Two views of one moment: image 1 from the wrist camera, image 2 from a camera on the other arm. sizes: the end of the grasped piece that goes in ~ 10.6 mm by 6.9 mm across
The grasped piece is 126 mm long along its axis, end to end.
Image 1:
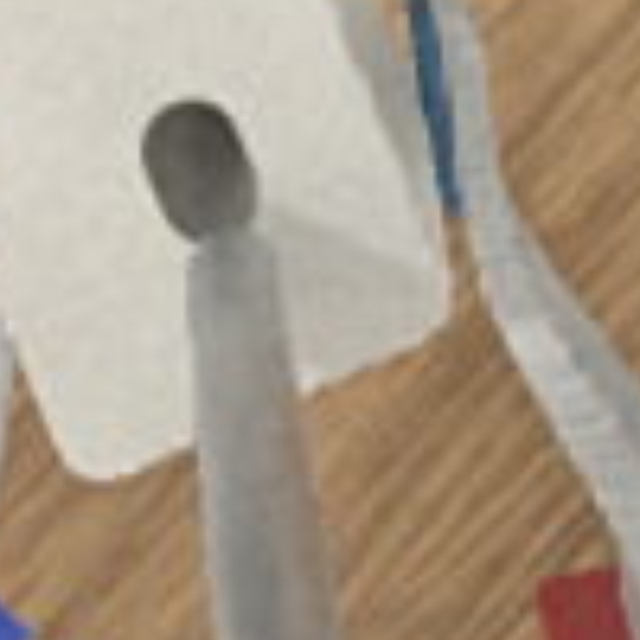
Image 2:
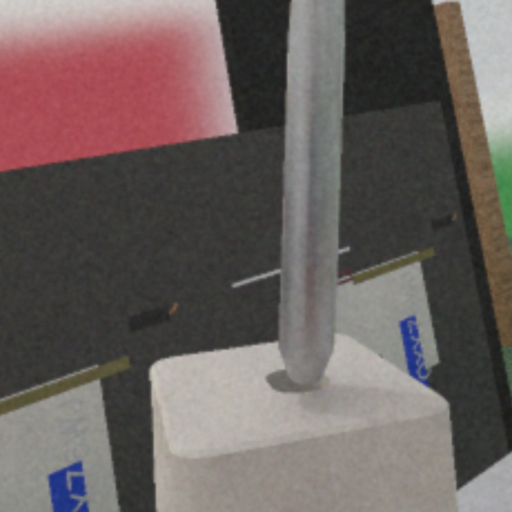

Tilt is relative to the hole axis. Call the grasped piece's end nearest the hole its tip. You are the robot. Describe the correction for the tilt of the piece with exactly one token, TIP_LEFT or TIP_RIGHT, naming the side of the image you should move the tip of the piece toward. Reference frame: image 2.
TIP_RIGHT
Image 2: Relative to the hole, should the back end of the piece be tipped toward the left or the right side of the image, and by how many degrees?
Toward the left side, 6 degrees
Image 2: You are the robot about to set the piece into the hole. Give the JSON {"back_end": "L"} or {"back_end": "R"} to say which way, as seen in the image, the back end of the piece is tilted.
{"back_end": "R"}
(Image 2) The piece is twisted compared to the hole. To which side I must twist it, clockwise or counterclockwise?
Counterclockwise
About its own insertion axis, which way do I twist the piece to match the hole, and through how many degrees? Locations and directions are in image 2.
Counterclockwise, through 21 degrees.
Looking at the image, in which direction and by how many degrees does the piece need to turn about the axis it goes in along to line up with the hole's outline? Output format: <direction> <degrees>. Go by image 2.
counterclockwise 21
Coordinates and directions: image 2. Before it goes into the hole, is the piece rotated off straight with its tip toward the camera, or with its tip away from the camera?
It's rotated with its tip away from the camera.
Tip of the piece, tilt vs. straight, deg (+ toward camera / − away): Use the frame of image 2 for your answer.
-7°
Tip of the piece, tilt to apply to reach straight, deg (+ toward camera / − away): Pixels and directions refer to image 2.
7°
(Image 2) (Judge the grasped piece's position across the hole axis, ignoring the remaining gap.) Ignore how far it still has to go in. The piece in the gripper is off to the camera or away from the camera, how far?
To the camera, 6.7 mm.
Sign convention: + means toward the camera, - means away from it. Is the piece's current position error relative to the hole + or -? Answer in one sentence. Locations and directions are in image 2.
The error is +.
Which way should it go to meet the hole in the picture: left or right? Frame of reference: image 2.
Left
